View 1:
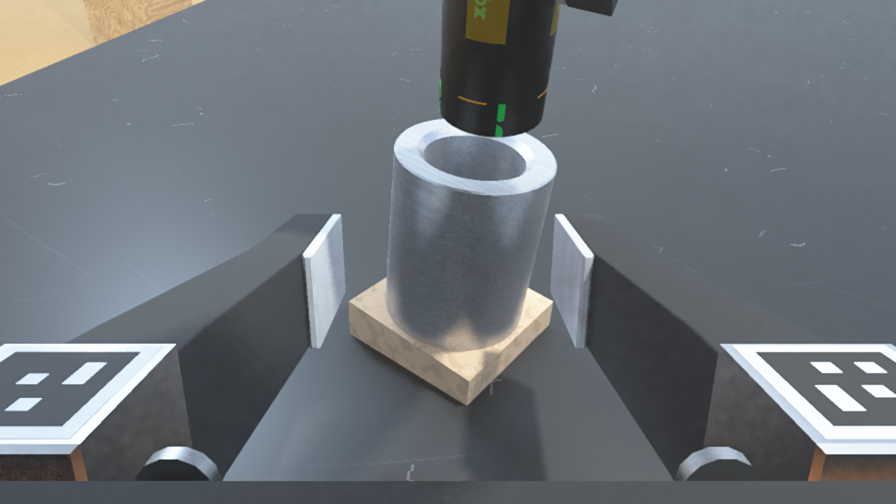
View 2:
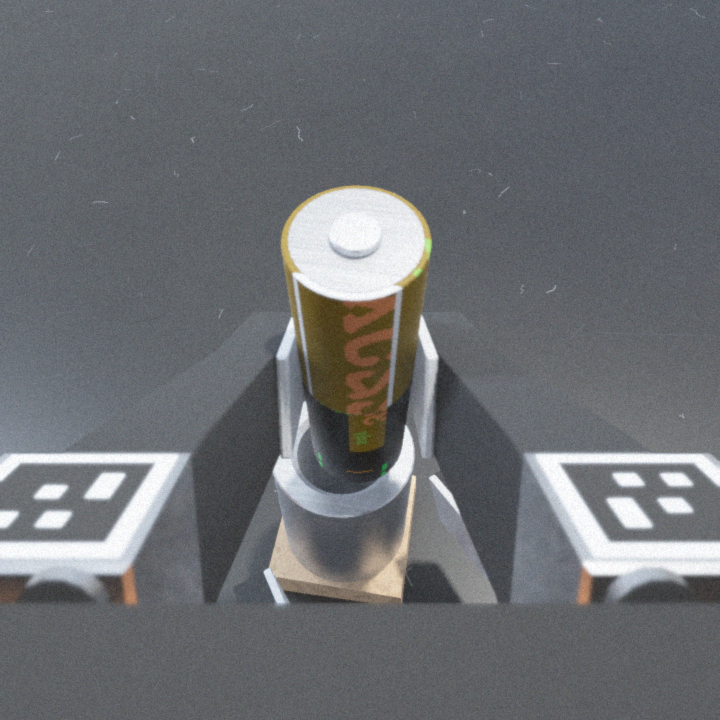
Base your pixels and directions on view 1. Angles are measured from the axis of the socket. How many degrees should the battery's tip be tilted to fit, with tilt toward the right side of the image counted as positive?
-3.1°
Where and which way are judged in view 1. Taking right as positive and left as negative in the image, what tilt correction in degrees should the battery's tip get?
-3.1°
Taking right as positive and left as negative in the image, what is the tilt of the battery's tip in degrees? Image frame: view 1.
3.1°
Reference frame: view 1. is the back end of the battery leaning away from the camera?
no
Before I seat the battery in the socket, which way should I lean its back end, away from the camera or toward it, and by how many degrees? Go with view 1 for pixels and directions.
Away from the camera, by 7.0 degrees.
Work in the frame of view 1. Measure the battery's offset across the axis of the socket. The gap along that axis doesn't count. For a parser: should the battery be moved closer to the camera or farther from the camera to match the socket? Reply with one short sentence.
It should be moved farther from the camera.
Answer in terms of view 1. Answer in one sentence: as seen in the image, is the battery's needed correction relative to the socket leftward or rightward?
Its needed correction is leftward.
